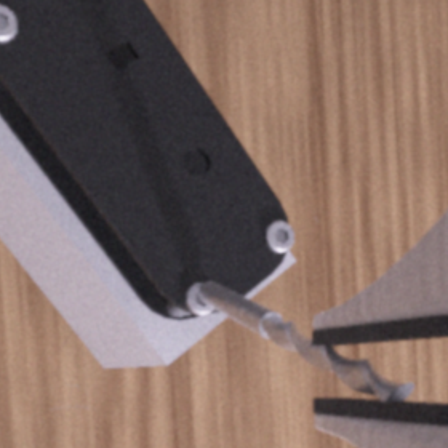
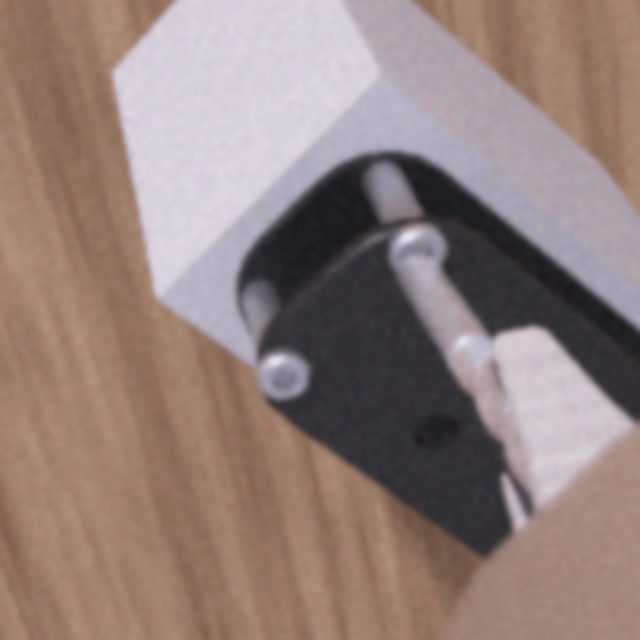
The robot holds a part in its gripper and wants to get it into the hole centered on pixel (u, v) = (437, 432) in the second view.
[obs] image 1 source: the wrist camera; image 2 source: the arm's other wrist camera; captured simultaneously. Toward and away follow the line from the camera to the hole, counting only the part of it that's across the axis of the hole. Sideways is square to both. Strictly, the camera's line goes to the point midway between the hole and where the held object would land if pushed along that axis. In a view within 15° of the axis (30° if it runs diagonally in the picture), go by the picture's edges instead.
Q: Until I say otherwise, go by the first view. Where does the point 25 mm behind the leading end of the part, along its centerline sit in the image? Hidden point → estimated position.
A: (256, 318)
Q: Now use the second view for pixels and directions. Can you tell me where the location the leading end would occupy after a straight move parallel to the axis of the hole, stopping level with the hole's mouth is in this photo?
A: (410, 256)
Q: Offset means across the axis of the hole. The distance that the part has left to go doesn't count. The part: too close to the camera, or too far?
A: Too close
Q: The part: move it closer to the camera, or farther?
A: Farther
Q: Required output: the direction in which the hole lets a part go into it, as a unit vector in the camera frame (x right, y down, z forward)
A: [0.00, -0.56, 0.83]
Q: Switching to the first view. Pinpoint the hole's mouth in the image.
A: (197, 161)
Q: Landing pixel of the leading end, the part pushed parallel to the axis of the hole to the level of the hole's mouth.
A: (203, 294)
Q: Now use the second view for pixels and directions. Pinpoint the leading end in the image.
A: (417, 272)
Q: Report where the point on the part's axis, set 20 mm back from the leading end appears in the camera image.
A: (450, 323)
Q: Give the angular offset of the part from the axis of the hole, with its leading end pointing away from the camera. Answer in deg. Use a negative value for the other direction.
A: 16
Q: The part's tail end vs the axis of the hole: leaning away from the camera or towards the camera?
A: Towards
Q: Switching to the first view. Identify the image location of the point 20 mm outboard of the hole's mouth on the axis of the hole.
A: (229, 134)
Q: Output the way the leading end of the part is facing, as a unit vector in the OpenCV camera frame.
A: [-0.41, -0.30, 0.86]
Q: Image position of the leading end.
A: (209, 292)
